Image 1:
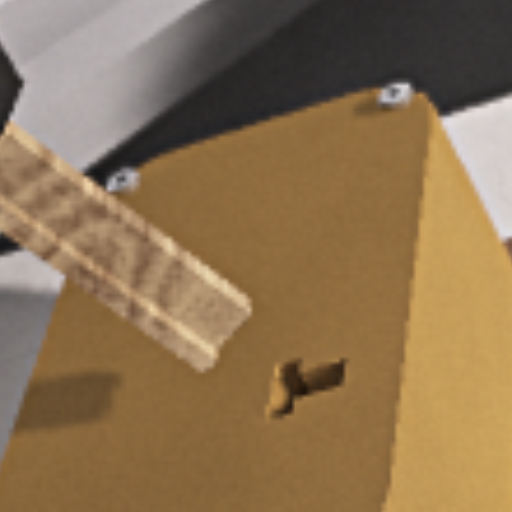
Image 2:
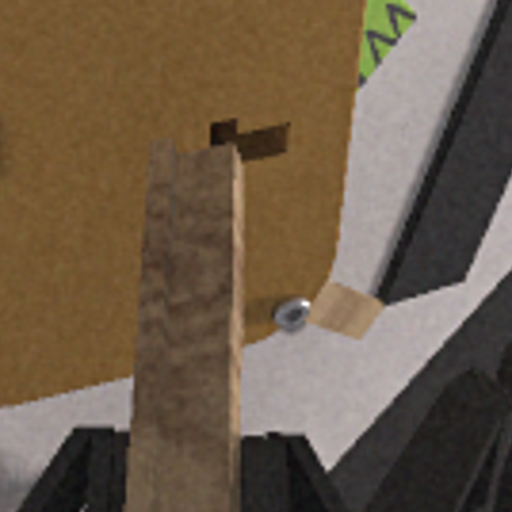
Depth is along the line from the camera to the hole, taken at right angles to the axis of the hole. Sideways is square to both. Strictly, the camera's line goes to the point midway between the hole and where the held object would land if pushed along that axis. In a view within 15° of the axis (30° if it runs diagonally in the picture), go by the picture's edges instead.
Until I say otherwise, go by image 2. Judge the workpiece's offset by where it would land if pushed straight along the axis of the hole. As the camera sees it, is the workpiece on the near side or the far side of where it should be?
the near side
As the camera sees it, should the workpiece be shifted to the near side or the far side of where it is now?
the far side
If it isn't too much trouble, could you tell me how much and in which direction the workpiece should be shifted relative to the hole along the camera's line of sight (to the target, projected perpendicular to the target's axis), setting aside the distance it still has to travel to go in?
7 mm away from the camera
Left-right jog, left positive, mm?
-5 mm
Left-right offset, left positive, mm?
5 mm
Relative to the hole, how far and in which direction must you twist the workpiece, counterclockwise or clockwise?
Twist it 17° clockwise.
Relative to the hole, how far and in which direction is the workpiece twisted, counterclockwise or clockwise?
It's twisted 17° counterclockwise.
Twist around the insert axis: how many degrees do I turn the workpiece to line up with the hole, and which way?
17°, clockwise
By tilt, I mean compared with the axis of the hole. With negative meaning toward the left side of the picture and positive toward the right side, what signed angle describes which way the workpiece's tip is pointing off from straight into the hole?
+20°
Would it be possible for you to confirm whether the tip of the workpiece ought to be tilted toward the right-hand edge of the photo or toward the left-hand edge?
It ought to be tilted toward the left-hand edge.
